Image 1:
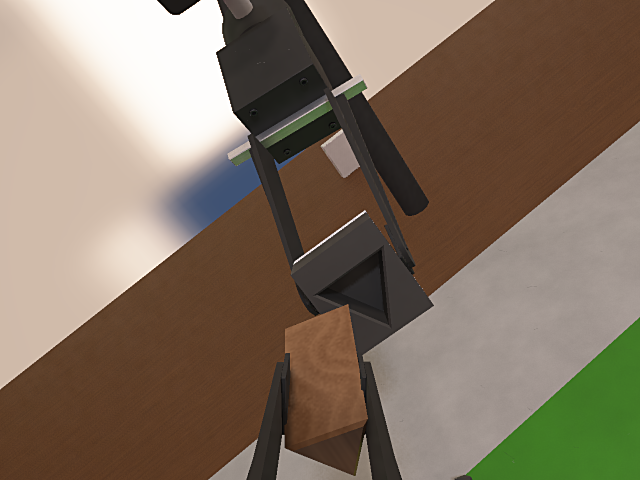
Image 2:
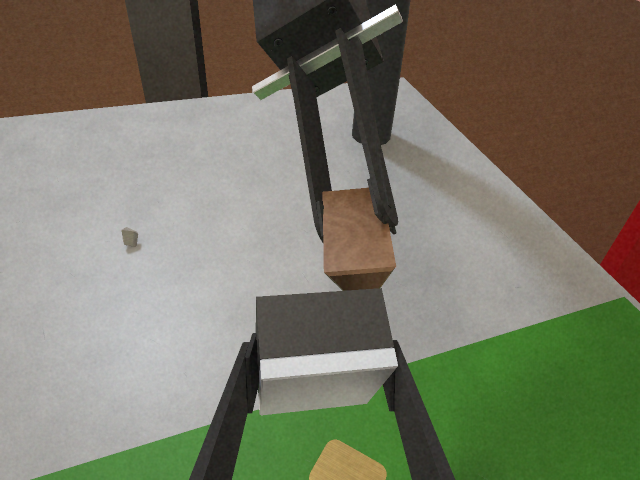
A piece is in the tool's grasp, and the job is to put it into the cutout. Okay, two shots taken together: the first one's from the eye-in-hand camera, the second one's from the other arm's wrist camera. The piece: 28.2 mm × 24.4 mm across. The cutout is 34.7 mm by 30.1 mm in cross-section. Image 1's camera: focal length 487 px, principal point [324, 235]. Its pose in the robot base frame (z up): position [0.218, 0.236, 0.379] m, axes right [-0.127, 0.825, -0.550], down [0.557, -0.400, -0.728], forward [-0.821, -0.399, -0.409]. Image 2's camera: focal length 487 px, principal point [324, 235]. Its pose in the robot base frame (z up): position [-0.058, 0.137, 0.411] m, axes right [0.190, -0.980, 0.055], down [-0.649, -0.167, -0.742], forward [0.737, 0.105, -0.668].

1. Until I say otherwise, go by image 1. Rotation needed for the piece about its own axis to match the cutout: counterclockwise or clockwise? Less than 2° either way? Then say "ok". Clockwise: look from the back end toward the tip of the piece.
Counterclockwise

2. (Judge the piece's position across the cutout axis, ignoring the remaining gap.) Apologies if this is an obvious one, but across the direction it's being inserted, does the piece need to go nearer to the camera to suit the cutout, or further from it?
nearer

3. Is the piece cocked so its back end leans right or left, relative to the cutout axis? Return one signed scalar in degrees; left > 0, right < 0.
-1

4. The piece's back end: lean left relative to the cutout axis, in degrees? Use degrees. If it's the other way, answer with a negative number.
-1

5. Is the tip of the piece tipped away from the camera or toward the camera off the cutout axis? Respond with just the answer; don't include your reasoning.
Toward

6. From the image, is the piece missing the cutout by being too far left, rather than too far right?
Yes

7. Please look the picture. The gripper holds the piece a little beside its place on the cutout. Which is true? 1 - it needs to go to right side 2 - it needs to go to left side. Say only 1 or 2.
1
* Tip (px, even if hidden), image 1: [324, 328]
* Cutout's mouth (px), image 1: [362, 290]
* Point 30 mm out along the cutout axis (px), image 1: [368, 313]
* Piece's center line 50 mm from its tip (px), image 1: [334, 430]
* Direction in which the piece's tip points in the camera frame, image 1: [-0.06, -0.50, 0.86]
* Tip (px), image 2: [361, 286]
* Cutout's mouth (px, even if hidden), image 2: [312, 320]
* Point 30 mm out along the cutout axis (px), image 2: [304, 250]
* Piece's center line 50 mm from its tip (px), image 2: [353, 211]
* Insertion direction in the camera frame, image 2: [0.13, 0.85, -0.51]
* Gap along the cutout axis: 12.6 mm
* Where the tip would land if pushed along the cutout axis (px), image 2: [366, 315]
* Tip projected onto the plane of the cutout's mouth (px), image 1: [324, 318]

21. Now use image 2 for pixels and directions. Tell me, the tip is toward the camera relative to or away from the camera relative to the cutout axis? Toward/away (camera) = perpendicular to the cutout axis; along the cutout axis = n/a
Away

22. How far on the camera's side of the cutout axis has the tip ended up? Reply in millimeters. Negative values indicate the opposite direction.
-4.5
